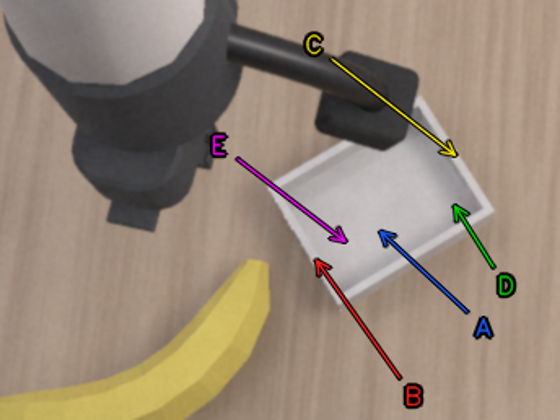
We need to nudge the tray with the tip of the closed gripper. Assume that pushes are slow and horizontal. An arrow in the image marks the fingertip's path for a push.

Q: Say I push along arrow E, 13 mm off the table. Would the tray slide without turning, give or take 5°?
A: No

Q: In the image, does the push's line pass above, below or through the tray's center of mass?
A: Below it

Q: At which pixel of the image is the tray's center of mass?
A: (381, 204)
